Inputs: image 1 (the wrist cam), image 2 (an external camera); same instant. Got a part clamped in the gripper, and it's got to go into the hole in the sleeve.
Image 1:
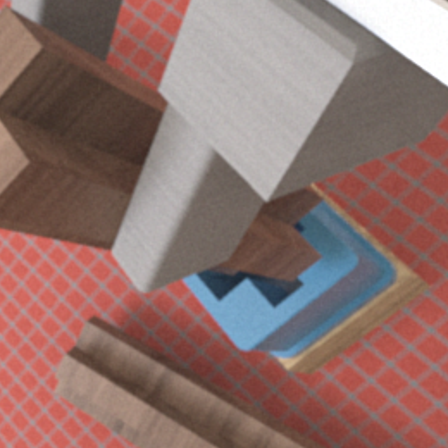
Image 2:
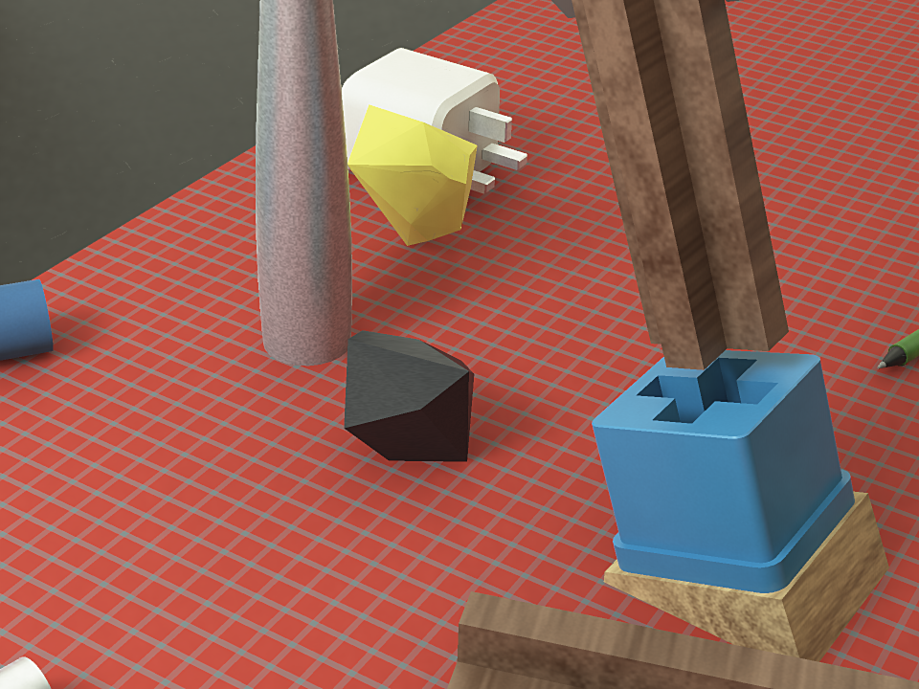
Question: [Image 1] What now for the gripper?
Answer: Move the part 9.4 mm down in the image and 4.6 mm farther from the camera. Then push it straight in.
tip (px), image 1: (264, 224)
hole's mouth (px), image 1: (248, 252)
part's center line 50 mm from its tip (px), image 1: (190, 197)
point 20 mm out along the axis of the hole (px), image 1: (222, 244)
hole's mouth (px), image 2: (705, 389)
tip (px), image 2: (718, 337)
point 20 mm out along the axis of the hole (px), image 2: (689, 314)
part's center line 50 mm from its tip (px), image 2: (677, 146)
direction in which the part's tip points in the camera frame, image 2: [0.25, 0.89, 0.37]
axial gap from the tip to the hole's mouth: 8.8 mm
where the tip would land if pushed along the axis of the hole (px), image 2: (725, 369)
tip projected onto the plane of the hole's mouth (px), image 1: (274, 228)

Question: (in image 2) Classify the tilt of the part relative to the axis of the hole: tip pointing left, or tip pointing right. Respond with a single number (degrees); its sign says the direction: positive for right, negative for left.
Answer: 0.1

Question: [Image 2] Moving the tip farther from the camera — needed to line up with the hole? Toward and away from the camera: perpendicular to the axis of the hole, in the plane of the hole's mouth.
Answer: no

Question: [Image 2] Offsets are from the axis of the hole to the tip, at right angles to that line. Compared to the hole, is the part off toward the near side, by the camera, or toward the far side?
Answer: Toward the far side, 8.9 mm.
